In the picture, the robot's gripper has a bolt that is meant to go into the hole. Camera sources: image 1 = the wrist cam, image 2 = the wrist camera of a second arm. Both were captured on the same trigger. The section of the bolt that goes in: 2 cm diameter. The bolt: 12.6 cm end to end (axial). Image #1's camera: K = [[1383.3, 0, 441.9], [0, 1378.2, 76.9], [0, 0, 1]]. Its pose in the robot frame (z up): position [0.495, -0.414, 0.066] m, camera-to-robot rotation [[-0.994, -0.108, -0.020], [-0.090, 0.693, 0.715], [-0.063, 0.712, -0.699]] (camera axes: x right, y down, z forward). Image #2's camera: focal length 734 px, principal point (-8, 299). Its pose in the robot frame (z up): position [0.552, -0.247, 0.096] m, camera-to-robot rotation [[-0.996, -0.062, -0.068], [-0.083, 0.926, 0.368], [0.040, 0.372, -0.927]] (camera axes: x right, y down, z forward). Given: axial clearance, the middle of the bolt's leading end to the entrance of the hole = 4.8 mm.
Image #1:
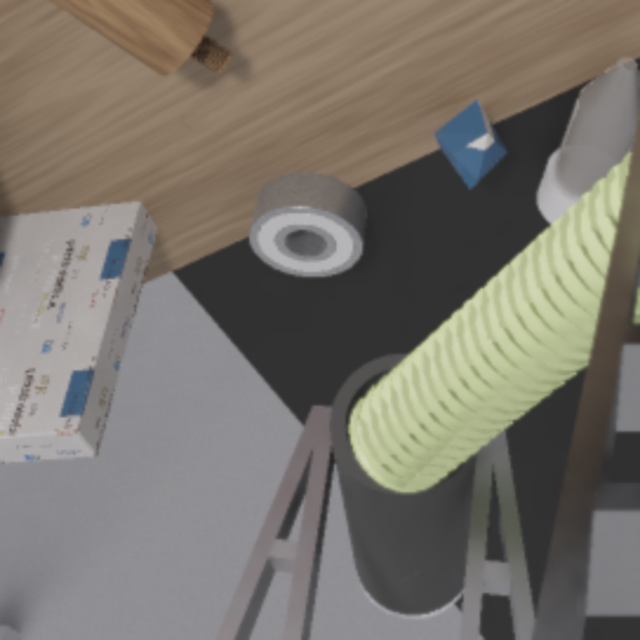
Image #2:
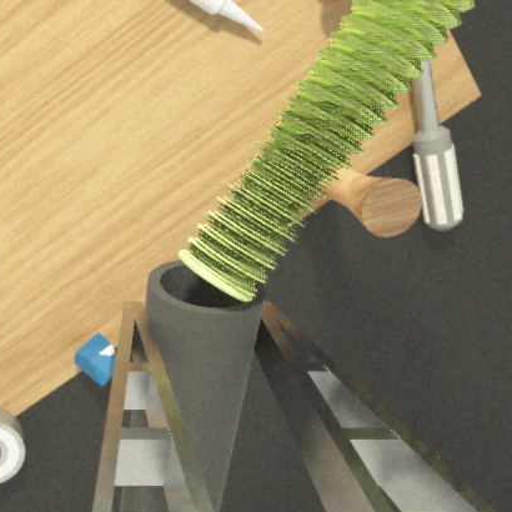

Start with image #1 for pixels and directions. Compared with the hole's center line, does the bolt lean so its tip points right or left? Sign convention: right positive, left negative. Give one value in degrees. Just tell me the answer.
-31

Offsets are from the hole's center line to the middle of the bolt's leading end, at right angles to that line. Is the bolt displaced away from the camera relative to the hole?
No

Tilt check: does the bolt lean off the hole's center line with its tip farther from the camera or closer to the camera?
closer

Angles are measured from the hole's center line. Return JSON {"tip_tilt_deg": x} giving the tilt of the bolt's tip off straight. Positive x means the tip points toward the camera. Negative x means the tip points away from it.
{"tip_tilt_deg": 3}

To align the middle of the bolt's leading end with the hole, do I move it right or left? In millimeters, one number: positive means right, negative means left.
1.7

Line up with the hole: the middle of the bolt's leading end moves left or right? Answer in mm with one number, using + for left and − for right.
-1.7

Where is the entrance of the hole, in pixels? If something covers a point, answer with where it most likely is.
(404, 421)

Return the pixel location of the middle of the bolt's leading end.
(396, 441)

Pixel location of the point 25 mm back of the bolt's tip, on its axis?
(470, 379)

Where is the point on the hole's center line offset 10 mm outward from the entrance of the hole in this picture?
(402, 399)

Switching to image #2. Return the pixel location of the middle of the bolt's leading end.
(212, 278)

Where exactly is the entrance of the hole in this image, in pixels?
(205, 284)

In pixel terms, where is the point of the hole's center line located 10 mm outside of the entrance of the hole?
(212, 246)

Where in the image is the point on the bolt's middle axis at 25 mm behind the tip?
(281, 184)

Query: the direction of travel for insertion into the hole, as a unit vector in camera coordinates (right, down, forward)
[0.00, 0.87, 0.50]

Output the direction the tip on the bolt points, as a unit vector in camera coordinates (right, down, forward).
[-0.50, 0.81, 0.31]

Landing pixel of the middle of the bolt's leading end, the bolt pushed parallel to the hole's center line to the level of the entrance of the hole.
(209, 296)

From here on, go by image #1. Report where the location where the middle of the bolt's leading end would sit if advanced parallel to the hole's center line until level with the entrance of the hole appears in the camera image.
(397, 451)

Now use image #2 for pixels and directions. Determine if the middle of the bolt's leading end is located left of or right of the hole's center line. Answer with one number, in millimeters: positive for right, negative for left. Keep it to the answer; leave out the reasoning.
1.3

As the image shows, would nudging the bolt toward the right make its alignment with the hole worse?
Yes
